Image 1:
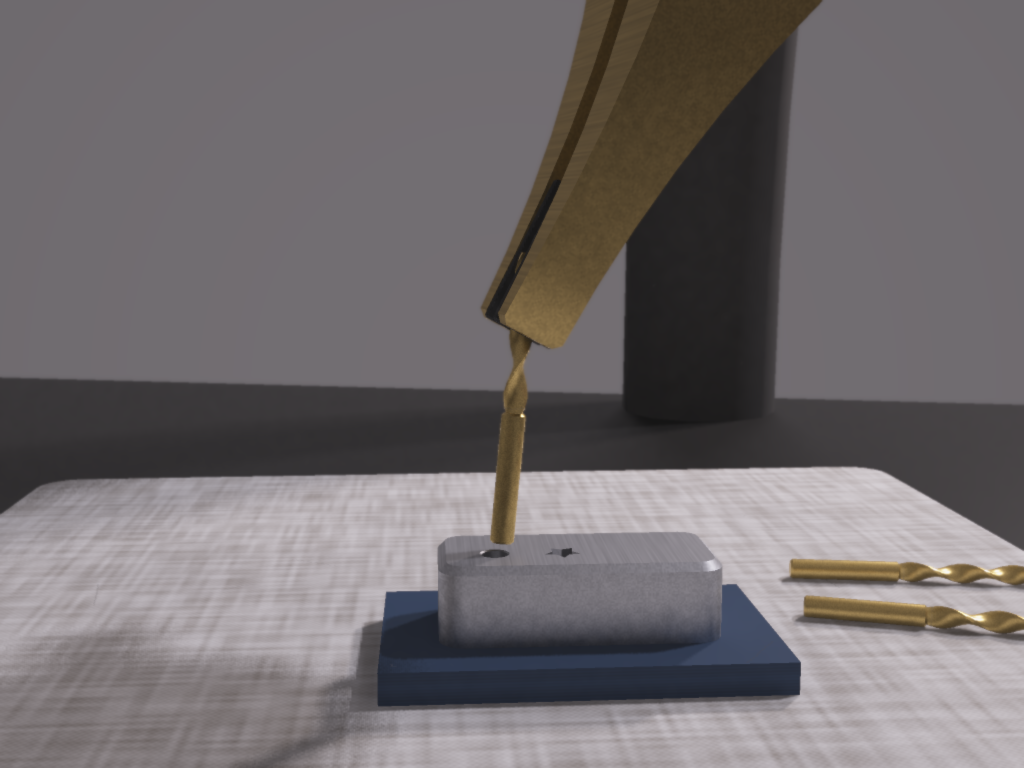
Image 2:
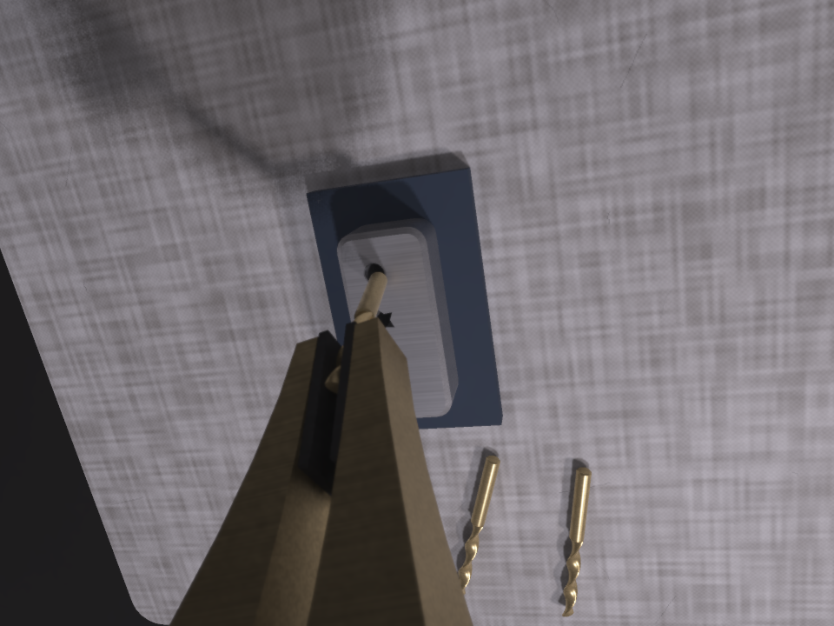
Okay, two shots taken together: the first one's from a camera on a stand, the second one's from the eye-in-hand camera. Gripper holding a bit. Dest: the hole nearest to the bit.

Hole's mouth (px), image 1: [494, 553]
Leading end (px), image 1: [501, 543]
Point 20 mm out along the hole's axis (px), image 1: [494, 458]
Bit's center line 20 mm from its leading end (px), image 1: [510, 447]
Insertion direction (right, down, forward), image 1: [0.00, 0.99, 0.14]
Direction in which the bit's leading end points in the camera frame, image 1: [-0.09, 1.00, 0.02]
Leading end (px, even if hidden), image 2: [378, 279]
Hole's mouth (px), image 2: [374, 273]
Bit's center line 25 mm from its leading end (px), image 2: [365, 315]
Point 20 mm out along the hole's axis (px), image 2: [353, 293]
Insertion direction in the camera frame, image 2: [0.20, -0.32, 0.93]
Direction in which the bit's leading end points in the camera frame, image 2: [0.07, -0.40, 0.91]
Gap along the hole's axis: 1.8 mm
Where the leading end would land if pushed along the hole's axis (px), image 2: [380, 278]
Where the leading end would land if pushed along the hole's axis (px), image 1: [501, 551]
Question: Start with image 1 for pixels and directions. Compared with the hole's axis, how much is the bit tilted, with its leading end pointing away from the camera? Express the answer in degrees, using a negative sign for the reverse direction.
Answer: -7
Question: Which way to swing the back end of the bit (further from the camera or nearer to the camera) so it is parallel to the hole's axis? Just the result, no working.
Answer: Nearer
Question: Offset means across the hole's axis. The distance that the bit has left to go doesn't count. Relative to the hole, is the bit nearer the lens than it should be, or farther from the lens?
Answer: Farther
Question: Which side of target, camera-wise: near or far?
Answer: Far.
